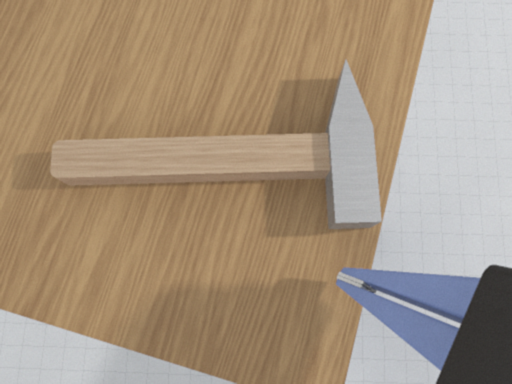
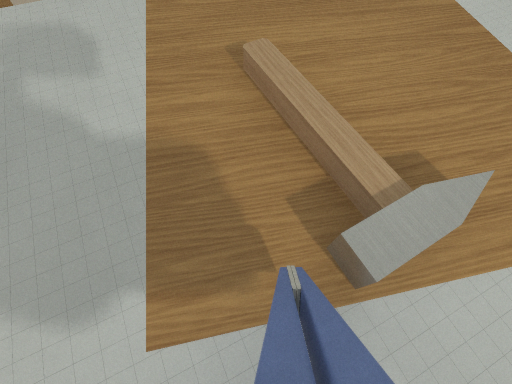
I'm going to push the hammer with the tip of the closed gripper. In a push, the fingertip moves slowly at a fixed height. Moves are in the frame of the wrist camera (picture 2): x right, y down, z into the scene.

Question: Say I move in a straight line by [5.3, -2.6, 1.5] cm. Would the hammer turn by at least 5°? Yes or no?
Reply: No
